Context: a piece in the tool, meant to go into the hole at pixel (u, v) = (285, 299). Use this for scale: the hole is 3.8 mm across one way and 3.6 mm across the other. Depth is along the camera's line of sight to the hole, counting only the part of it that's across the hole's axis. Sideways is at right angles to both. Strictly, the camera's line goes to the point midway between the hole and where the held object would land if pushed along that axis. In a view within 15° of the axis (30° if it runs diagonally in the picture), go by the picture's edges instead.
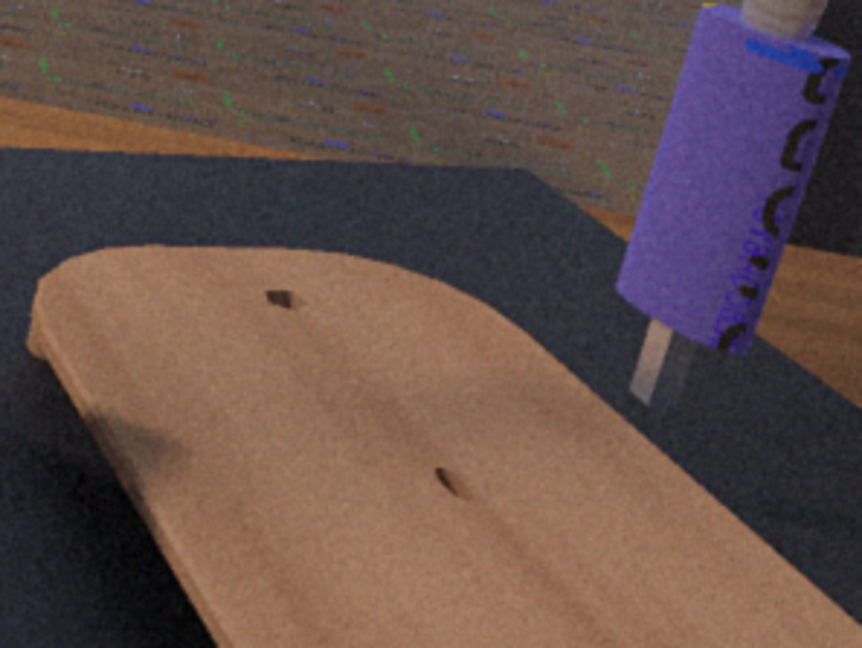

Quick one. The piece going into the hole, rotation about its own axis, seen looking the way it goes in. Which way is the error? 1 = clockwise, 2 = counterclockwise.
2

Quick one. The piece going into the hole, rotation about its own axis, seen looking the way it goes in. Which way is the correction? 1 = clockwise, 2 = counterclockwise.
1

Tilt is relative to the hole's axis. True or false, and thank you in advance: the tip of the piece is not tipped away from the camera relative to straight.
False

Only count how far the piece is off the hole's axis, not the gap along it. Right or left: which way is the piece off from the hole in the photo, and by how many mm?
Right, 29 mm

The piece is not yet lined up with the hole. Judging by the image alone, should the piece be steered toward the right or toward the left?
Toward the left

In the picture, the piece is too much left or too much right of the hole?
Too much right
